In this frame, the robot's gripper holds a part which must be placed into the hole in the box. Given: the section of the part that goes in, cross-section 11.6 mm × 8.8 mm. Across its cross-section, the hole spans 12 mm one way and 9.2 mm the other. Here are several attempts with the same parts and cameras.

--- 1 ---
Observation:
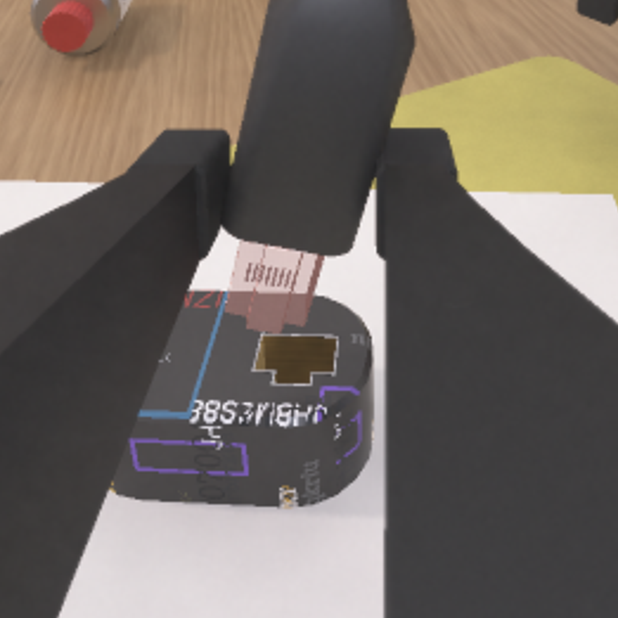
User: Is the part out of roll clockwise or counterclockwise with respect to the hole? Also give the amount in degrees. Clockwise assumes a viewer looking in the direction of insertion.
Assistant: 5° counterclockwise

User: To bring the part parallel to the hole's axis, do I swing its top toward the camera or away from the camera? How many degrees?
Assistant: 3° away

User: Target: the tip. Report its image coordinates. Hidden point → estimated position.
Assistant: x=266, y=303

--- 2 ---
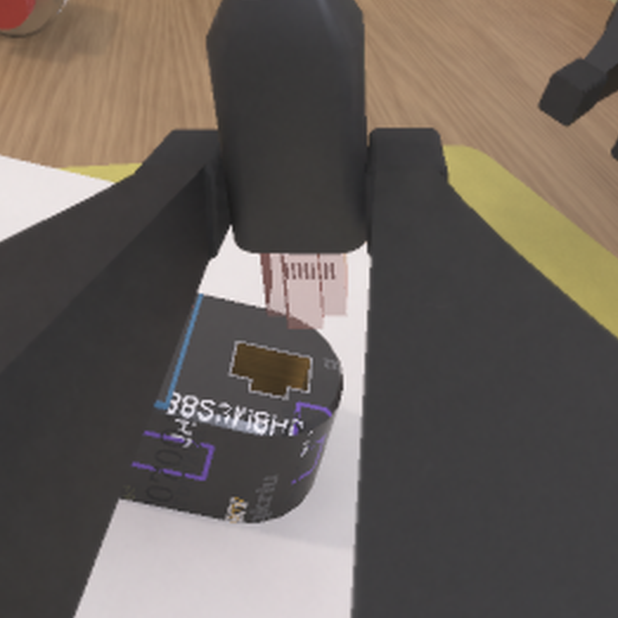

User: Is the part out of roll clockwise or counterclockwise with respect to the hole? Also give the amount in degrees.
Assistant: 0°

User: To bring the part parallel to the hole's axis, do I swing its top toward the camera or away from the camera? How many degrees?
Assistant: 15° away

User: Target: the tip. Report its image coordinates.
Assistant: x=308, y=298

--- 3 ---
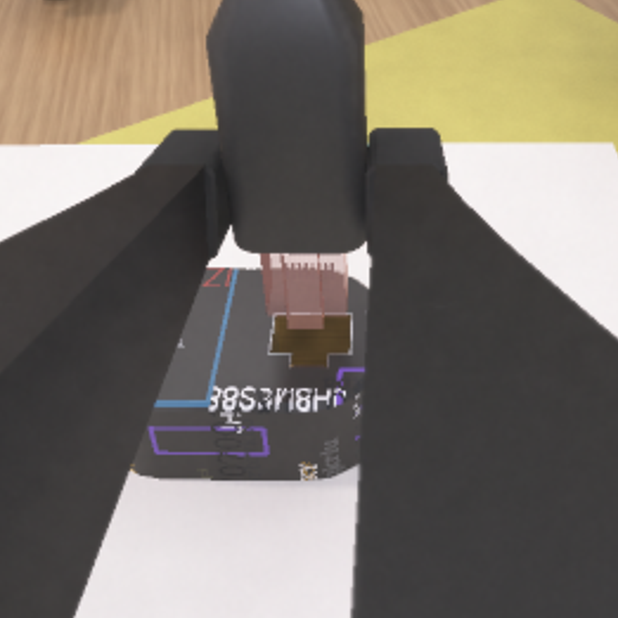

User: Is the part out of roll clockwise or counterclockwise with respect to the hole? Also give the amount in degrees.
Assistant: 0°

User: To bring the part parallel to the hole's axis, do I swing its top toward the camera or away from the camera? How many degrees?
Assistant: 0°

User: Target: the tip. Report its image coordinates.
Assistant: x=308, y=298

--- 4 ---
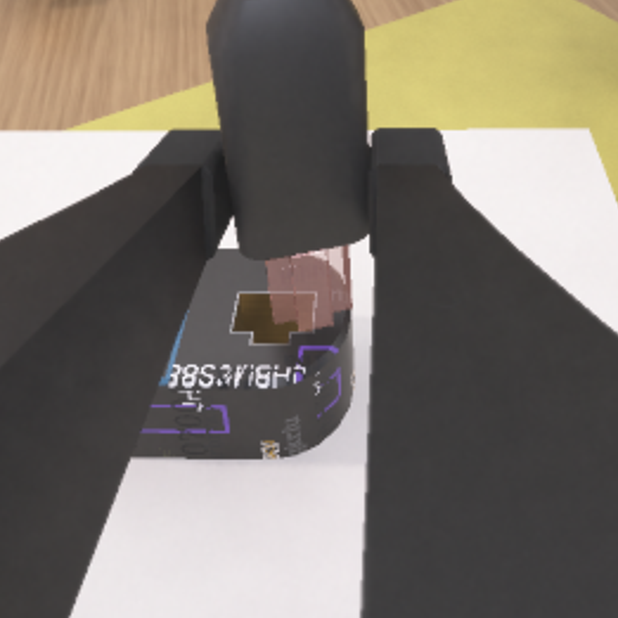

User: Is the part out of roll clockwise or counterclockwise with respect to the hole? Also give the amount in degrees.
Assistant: 14° counterclockwise

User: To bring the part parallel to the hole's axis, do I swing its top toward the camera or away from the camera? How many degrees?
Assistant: 1° toward

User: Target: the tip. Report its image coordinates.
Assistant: x=310, y=299

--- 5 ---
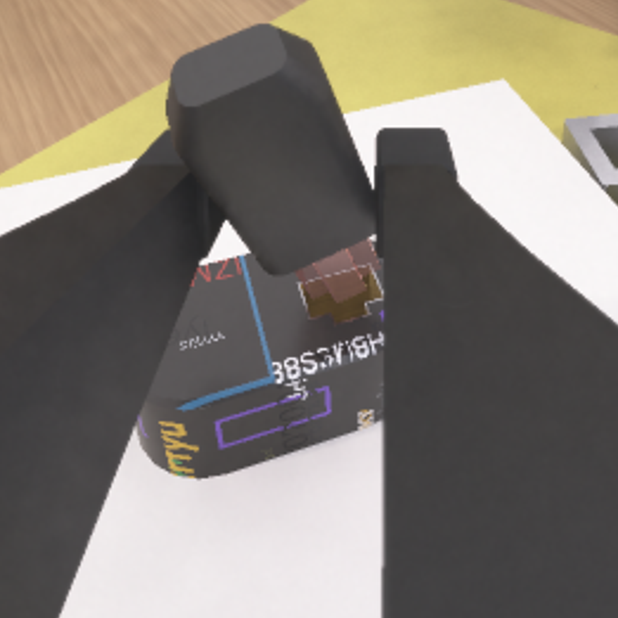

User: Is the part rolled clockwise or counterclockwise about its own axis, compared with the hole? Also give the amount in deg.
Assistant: 0°

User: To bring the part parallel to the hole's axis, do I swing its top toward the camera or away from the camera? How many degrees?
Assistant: 19° away

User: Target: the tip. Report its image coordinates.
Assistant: x=340, y=265

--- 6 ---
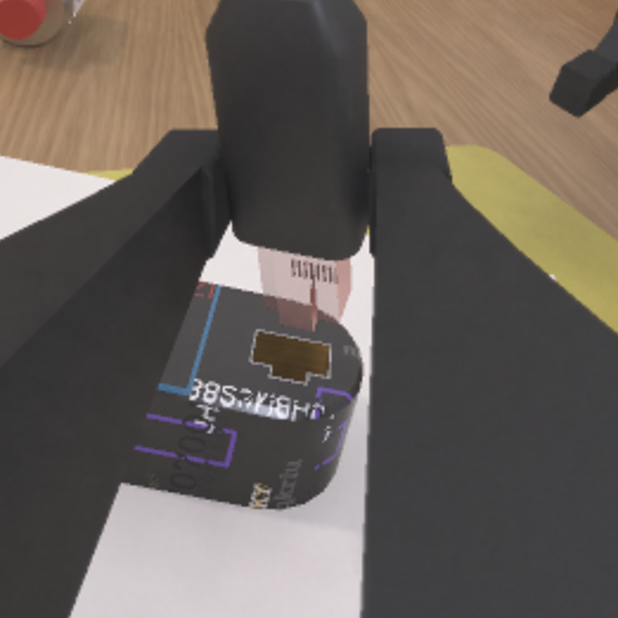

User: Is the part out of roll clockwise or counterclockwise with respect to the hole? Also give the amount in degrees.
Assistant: 14° clockwise

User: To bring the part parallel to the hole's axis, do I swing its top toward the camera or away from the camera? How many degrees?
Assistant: 15° away

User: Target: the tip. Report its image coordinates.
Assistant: x=308, y=298

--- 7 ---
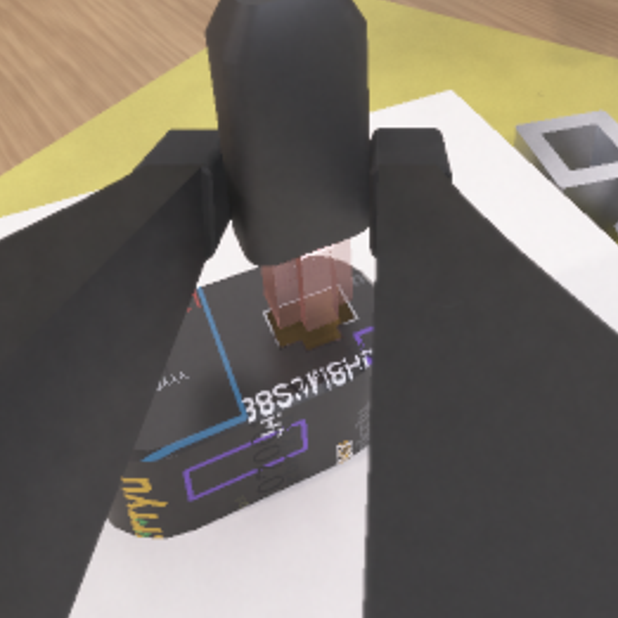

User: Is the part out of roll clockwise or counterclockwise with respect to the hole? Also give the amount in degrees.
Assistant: 1° counterclockwise

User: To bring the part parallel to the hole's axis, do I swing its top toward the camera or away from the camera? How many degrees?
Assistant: 2° away

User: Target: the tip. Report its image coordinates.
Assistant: x=308, y=298

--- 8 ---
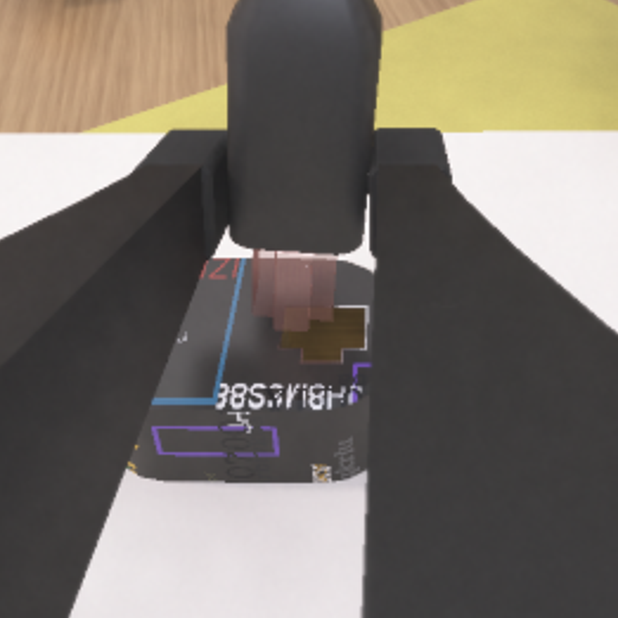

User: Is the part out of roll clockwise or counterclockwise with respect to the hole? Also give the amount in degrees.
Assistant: 0°

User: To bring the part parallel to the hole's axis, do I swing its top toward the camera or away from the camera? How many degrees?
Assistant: 2° toward

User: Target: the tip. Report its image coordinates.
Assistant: x=294, y=301
